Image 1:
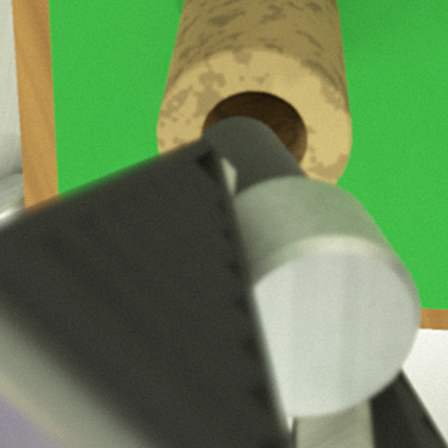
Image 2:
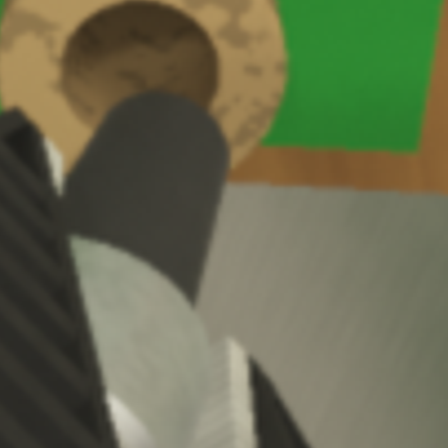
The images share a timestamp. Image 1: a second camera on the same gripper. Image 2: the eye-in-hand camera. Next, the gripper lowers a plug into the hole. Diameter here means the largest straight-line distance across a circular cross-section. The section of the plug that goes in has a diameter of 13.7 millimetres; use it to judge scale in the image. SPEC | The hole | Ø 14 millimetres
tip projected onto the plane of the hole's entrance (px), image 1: [239, 124]
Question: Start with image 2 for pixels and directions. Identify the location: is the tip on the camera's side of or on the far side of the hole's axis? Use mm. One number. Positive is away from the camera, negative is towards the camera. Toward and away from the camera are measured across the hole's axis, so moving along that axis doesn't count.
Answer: 2.3
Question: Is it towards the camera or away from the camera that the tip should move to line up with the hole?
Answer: towards
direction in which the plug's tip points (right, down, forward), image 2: [0.27, -0.55, 0.79]
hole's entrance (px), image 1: [254, 139]
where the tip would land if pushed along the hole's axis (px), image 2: [161, 96]
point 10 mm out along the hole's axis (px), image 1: [252, 176]
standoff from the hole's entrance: 9.9 mm
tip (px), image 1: [236, 160]
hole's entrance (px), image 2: [139, 73]
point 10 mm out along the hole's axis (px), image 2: [139, 127]
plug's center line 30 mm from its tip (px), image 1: [296, 281]
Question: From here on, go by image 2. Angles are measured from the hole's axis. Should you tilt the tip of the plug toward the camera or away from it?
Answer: away
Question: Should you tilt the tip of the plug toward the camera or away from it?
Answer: away
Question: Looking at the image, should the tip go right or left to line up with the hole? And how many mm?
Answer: left, 1.9 mm
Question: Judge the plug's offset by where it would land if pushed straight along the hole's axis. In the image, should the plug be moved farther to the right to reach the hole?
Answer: No
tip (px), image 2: [163, 151]
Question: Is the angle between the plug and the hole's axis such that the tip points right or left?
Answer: right
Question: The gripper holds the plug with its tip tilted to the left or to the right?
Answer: The tip is tilted to the right.
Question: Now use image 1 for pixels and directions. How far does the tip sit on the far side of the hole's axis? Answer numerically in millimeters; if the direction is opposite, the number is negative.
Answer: -2.1
